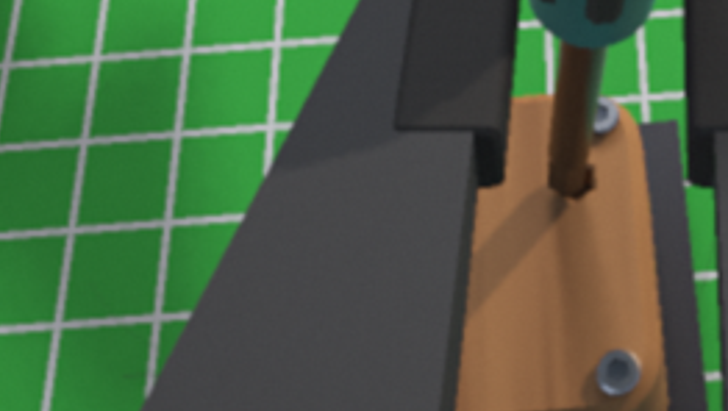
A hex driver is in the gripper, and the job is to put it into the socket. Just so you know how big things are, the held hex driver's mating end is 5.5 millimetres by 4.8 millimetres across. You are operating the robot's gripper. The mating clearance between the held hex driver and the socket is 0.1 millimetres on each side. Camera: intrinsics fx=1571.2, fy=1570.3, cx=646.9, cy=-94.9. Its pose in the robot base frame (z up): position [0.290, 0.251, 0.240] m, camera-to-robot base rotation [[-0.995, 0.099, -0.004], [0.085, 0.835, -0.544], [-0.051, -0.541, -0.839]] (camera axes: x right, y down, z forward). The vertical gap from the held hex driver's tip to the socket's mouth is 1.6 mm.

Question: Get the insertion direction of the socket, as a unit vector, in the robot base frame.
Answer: [0.00, 0.00, -1.00]

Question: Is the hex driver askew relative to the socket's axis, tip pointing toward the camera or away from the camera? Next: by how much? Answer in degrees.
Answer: Away, 5°

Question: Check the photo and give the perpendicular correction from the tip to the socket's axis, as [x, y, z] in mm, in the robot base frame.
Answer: [-1.2, -0.3, 0.0]

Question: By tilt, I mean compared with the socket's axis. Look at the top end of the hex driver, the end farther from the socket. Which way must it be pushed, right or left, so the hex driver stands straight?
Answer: Left

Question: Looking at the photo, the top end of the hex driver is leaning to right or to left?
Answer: right

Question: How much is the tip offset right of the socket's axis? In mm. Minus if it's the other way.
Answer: -1.2

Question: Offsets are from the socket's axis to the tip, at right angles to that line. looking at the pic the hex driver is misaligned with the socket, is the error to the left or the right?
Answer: to the left

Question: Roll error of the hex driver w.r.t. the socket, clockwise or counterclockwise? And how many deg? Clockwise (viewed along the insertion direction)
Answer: Clockwise, 5°

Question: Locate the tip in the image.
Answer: x=564, y=178

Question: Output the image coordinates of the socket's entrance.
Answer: x=574, y=180

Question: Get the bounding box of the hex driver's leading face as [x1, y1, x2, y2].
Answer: [546, 159, 582, 196]

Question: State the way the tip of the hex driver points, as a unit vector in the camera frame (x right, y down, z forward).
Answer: [-0.09, 0.50, 0.86]

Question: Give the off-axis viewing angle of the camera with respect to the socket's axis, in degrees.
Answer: 24°

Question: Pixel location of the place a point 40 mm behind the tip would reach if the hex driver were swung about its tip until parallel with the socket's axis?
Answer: x=531, y=38

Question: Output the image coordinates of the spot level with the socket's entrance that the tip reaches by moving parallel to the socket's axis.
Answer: x=566, y=183
